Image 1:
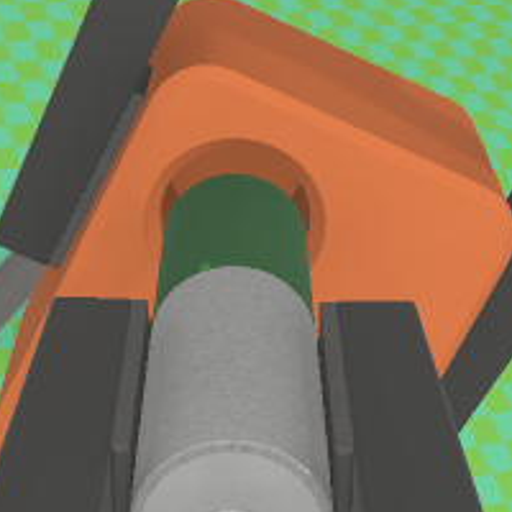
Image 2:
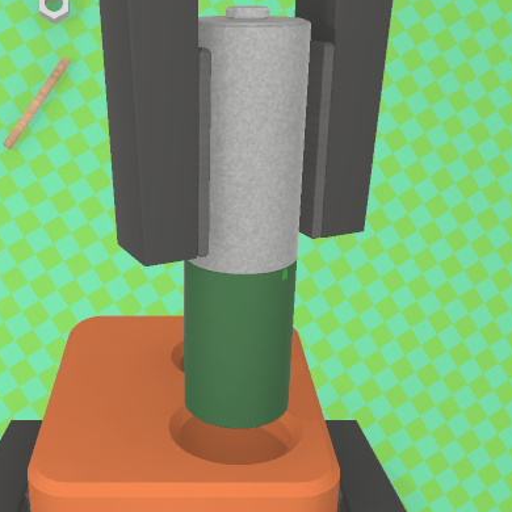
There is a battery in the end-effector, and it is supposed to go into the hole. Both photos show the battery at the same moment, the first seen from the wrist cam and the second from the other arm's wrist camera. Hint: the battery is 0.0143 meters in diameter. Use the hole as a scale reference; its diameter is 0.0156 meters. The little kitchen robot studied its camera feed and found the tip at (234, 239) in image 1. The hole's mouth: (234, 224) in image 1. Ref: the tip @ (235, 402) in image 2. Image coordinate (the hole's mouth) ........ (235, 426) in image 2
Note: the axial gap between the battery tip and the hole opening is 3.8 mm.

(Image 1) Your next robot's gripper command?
It's lined up and straight, so guide it straight in.

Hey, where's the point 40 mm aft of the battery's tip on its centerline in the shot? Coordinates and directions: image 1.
(232, 456)

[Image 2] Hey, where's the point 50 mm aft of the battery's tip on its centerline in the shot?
(247, 19)

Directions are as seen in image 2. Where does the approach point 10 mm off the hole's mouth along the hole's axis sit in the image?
(237, 362)

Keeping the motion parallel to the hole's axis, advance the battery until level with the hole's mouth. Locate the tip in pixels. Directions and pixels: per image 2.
(235, 426)

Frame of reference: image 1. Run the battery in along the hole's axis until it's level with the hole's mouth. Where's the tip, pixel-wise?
(234, 223)
